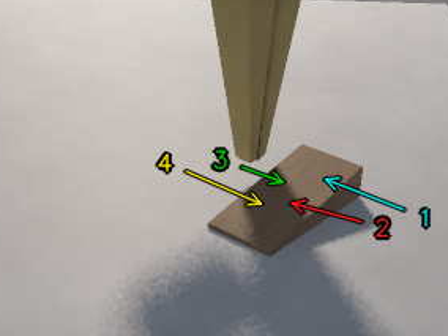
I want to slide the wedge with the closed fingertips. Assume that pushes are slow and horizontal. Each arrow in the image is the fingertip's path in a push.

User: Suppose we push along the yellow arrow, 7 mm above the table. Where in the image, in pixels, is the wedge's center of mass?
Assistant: (298, 194)

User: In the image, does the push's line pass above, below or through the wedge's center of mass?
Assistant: Below it

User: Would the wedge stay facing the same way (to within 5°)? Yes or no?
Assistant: No
